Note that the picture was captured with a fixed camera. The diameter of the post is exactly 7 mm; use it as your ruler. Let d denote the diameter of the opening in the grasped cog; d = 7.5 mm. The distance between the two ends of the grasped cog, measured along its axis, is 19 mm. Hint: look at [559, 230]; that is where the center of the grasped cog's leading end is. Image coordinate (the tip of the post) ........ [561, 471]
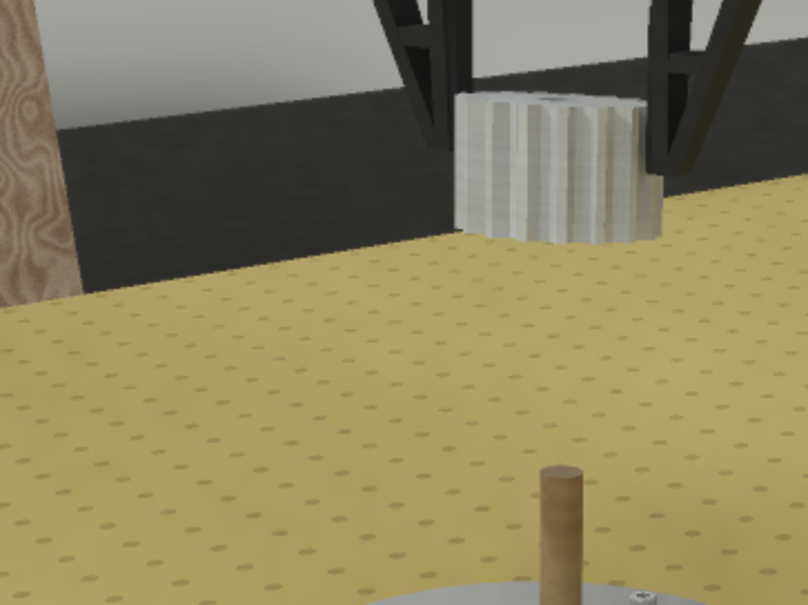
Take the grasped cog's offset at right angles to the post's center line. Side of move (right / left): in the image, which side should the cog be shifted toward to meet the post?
Right
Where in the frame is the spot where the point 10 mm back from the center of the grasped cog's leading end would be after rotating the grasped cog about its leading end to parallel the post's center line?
[559, 163]
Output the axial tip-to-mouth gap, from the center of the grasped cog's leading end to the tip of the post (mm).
38.4
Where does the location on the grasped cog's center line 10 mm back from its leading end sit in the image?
[560, 162]
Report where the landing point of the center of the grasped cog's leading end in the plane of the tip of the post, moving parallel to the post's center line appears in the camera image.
[557, 474]
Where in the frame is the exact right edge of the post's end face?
[583, 472]
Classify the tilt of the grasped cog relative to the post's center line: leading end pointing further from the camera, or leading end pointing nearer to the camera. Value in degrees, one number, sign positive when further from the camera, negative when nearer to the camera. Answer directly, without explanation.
-3.5
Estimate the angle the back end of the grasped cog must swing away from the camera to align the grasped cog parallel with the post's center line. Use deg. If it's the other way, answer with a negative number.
-3.5
